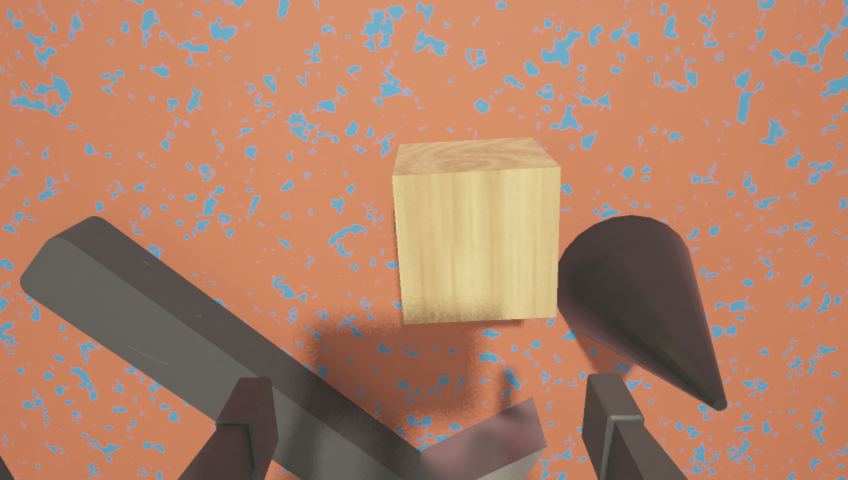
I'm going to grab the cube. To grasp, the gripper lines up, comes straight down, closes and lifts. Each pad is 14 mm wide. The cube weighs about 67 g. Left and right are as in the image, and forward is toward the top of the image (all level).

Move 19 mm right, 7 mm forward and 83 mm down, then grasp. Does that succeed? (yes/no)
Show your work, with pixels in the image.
Open fingertips: (386, 241) and (576, 239)
Their height above the table: 21 mm
Way in: clear.
The fingers overlap it by 27 mm from their tips.
Width at the pads: 48 mm
Once gripped, the pads press on it head-on.
Weight: about 67 g
Center of mass: (471, 224), 7 mm horizontally from the middle of where it's gripped
The pads can hold that.
Answer: yes
